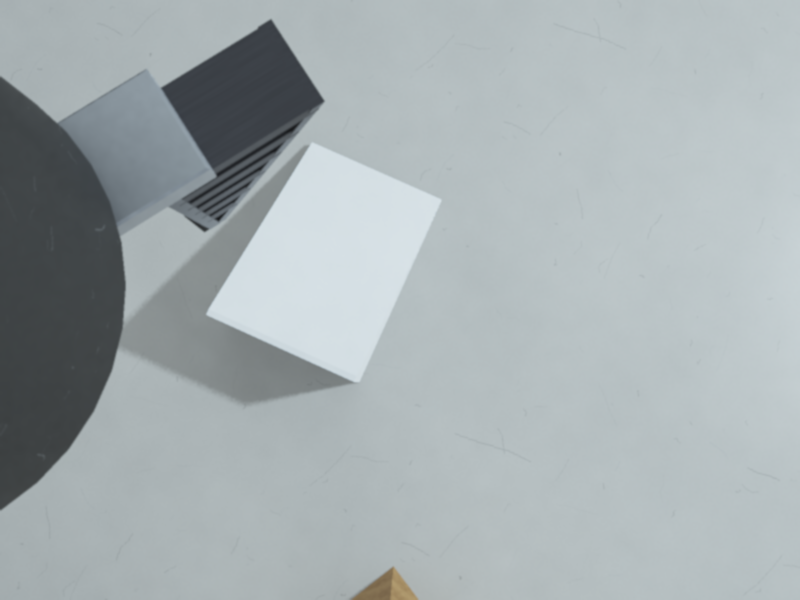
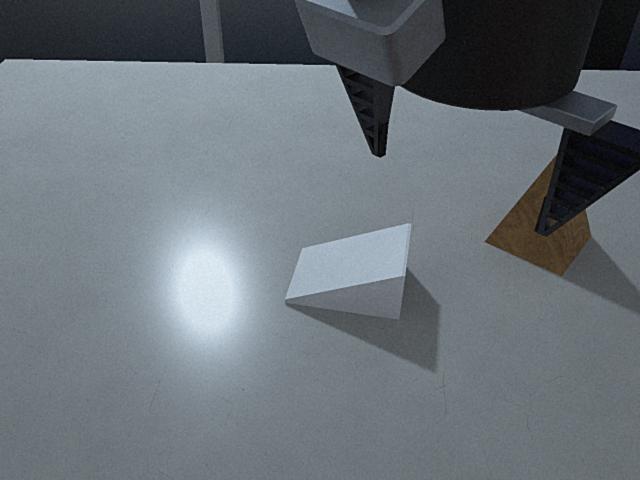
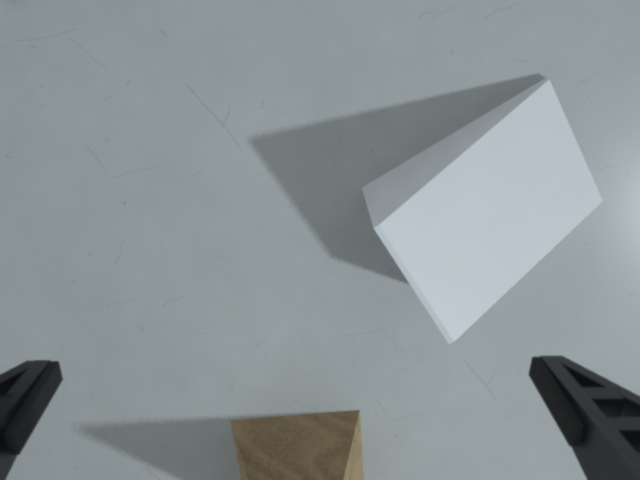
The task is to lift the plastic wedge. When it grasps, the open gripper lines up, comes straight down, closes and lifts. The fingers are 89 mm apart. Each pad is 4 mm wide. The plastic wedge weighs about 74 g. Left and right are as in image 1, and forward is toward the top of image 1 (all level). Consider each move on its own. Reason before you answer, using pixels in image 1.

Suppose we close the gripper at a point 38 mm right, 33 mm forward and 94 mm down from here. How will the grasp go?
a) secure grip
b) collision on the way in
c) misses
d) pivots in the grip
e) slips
Open fingertips: [157, 318] and [371, 184]
Their height above the table: 19 mm
Way in: clear.
The fingers overlap it by 11 mm from their tips.
They meet a corner or a slope.
That's too steep for friction to hold.
Answer: e

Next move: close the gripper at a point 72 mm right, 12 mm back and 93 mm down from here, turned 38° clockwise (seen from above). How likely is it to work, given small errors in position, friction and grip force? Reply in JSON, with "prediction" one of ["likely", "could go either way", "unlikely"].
Open fingertips: [232, 366] and [487, 391]
Their height above the table: 20 mm
Way in: clear.
The fingers overlap it by 17 mm from their tips.
They only catch its edge, so the first finger pushes it aside.
Answer: {"prediction": "unlikely"}
